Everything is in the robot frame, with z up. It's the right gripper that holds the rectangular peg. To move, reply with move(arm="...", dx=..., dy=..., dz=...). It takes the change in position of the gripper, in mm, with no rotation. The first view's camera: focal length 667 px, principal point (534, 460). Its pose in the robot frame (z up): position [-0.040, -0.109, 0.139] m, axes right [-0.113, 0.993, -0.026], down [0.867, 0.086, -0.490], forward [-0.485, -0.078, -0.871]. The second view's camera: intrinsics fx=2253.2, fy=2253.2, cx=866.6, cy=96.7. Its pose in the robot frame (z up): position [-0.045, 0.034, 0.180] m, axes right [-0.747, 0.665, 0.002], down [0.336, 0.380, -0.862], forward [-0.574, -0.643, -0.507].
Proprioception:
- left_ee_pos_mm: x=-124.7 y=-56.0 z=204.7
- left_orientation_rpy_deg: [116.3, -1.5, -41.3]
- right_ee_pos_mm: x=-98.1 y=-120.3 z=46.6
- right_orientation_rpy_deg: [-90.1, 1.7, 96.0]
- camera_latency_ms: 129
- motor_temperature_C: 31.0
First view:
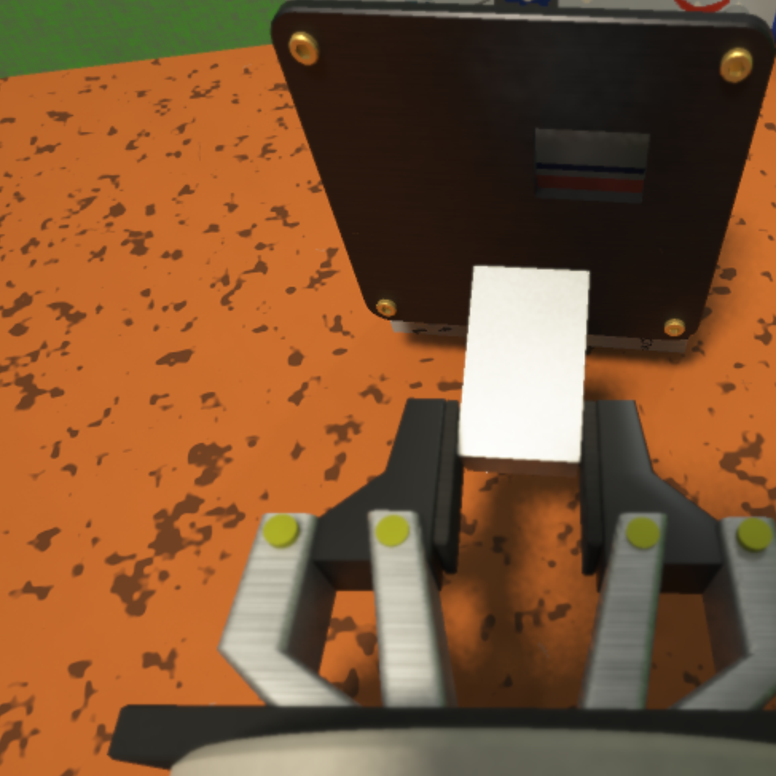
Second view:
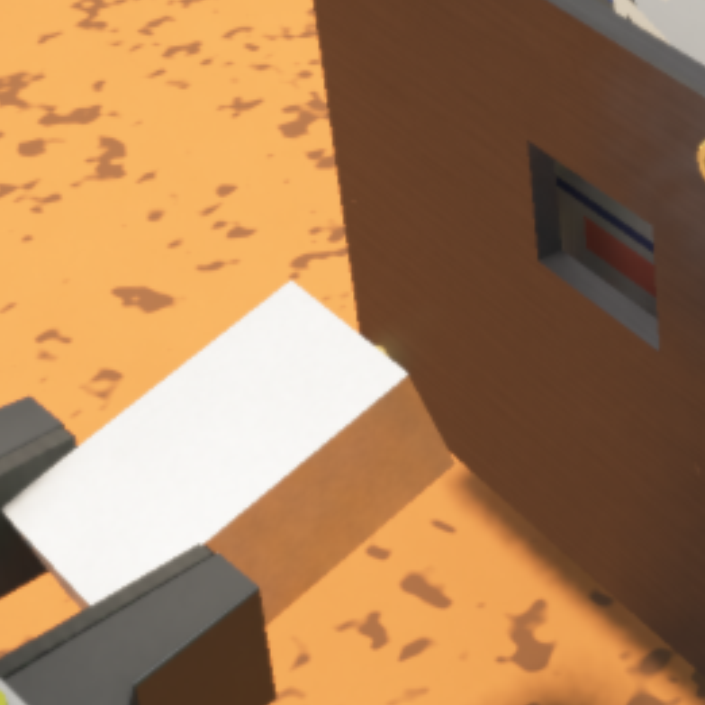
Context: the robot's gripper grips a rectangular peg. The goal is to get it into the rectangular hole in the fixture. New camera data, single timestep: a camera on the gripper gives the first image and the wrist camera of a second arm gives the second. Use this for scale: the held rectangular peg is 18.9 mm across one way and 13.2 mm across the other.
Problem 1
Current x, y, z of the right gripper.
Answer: x=-98.1 y=-120.3 z=46.6
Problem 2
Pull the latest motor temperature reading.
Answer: 31.0 C
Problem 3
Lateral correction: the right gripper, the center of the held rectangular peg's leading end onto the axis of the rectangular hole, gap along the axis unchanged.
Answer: move(arm="right", dx=0.0, dy=8.0, dz=9.4)
